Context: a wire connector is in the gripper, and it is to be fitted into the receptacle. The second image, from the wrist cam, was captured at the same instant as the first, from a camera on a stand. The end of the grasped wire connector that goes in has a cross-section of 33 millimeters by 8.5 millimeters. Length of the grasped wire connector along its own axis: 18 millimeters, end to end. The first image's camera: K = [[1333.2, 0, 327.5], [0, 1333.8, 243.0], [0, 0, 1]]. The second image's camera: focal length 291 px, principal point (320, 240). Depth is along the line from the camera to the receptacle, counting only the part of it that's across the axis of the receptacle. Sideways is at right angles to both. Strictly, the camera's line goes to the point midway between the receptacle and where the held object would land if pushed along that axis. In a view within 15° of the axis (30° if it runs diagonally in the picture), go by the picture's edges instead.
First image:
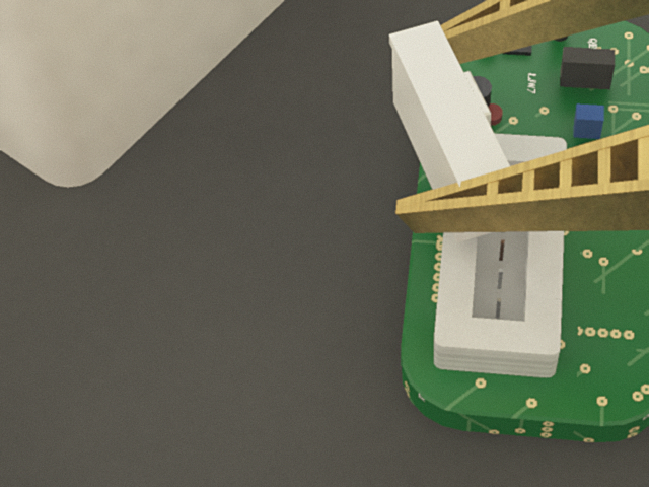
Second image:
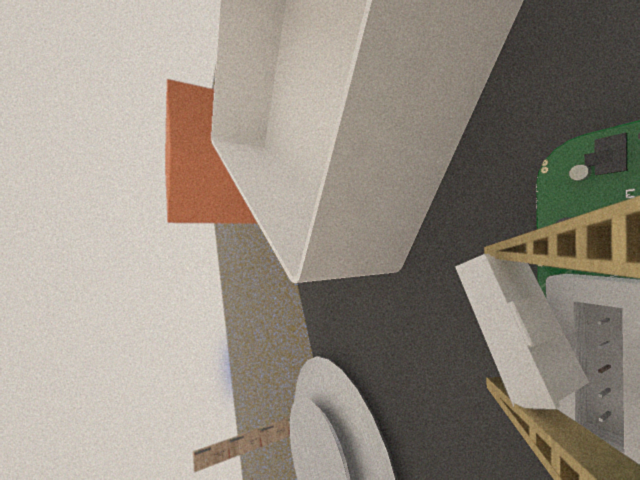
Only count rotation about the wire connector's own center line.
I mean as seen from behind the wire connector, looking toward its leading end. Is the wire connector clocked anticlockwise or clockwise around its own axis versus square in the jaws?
anticlockwise

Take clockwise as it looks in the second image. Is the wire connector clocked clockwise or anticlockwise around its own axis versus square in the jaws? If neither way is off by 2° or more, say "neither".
anticlockwise

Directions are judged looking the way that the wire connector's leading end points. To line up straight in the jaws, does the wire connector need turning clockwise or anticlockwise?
clockwise
